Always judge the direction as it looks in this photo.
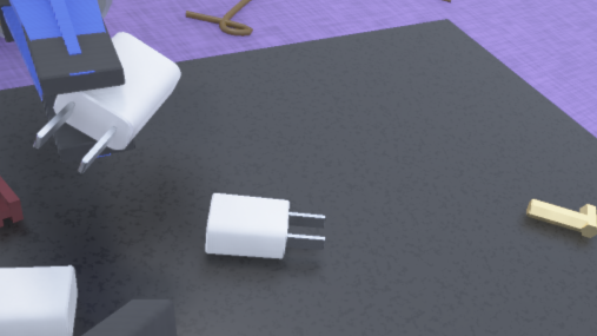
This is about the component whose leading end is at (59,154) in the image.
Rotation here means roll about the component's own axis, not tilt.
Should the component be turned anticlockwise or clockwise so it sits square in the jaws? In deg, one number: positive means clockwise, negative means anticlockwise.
-22

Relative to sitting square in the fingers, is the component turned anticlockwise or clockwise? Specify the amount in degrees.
Clockwise, 22°
